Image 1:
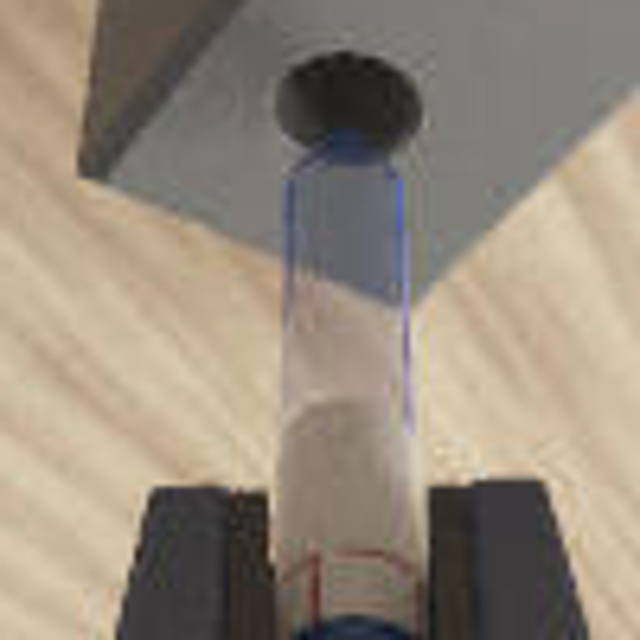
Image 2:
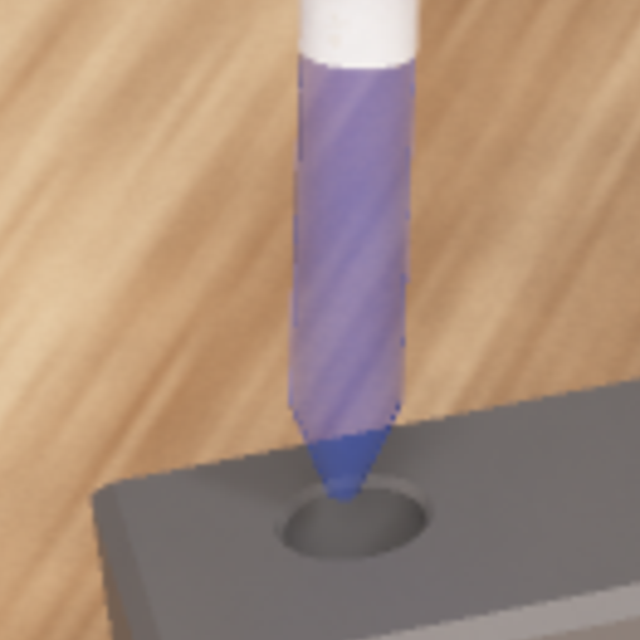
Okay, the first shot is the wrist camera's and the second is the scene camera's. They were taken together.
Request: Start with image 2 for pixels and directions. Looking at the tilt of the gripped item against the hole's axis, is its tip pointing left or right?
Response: left

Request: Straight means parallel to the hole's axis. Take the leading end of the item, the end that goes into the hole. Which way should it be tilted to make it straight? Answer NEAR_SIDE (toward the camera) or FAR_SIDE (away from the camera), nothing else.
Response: FAR_SIDE

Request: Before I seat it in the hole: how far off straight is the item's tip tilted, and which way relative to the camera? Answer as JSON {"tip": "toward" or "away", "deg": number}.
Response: {"tip": "toward", "deg": 7}

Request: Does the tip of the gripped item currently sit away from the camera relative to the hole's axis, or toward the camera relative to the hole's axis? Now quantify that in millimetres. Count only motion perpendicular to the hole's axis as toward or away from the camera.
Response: 0.5 mm toward
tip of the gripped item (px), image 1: [343, 140]
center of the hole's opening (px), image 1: [343, 111]
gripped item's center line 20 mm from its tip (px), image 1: [345, 307]
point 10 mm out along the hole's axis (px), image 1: [343, 208]
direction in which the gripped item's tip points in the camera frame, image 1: [-0.09, -0.73, 0.67]
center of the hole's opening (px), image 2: [353, 517]
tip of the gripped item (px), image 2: [342, 495]
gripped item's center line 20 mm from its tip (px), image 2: [351, 234]
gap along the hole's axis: 2.3 mm
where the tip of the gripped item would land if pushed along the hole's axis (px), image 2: [345, 522]
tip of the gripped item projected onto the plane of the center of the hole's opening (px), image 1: [343, 119]

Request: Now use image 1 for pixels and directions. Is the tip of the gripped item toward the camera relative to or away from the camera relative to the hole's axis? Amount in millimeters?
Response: 0.8 mm away

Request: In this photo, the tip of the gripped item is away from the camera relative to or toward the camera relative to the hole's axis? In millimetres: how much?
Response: 0.8 mm away

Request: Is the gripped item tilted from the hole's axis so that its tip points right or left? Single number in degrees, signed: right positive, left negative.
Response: 0
